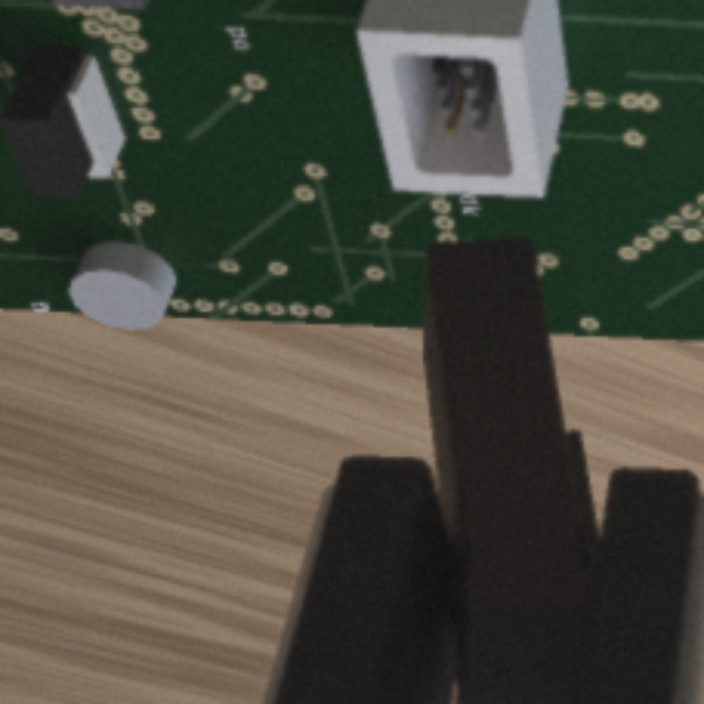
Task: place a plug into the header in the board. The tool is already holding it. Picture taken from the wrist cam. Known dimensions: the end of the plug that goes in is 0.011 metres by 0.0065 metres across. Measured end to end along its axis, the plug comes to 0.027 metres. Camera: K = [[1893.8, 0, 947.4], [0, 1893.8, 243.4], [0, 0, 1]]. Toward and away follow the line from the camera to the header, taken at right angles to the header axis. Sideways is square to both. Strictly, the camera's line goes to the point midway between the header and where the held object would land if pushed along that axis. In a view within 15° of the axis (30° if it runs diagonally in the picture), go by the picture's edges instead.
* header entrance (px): (454,117)
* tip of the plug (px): (476,295)
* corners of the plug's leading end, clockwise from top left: (425,238), (534,233), (523,347), (421,353)
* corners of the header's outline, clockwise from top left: (390,53), (495,58), (514,177), (416,173)
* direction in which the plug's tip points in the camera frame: [-0.26, -0.73, 0.63]
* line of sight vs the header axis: 46 deg
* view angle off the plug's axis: 49 deg
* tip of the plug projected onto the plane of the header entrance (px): (518,117)
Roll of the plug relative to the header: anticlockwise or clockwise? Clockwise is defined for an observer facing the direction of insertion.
clockwise
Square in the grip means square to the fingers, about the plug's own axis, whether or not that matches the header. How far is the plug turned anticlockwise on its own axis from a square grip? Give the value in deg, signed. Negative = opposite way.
-10
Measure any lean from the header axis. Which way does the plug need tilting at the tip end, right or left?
Right
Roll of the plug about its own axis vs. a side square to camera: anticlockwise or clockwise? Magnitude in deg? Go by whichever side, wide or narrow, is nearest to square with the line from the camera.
clockwise, 8 deg
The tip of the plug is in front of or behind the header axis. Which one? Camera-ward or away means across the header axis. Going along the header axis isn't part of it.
in front
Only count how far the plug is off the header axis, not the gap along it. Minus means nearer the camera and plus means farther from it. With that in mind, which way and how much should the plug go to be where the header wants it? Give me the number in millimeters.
+1.6 mm
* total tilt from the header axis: 16 deg
